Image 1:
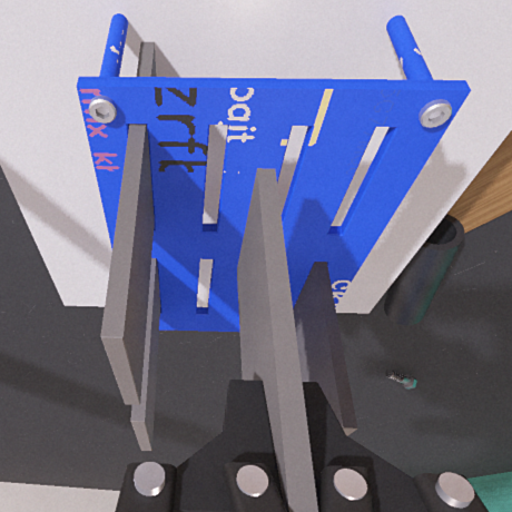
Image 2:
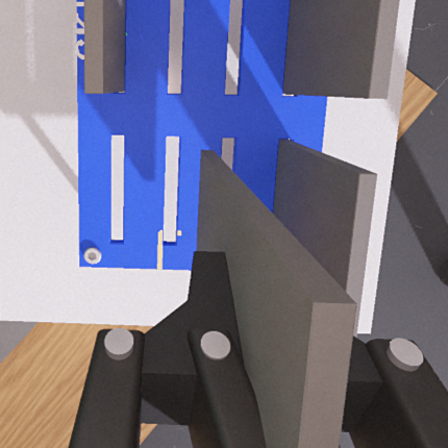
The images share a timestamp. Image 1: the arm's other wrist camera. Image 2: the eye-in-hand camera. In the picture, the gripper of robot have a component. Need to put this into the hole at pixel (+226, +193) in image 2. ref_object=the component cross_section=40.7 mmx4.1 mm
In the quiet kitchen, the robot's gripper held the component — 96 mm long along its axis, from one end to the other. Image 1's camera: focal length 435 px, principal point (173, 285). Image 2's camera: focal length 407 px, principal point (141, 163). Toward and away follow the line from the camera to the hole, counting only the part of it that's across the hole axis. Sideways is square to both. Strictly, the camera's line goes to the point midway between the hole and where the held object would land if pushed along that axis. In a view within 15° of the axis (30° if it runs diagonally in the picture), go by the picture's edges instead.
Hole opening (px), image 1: (213, 186)
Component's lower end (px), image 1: (253, 226)
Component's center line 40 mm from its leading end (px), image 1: (264, 370)
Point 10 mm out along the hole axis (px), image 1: (214, 213)
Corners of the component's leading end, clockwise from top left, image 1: (257, 167), (275, 167), (250, 269), (236, 269)
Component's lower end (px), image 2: (203, 209)
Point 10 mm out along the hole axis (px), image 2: (231, 200)
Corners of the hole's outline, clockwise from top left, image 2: (222, 137), (236, 138), (229, 246), (216, 246)
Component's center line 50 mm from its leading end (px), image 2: (231, 278)
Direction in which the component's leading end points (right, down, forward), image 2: [0.03, -0.18, 0.98]
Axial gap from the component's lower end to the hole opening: 16 mm
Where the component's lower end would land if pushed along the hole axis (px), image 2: (198, 197)
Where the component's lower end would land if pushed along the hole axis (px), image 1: (249, 182)
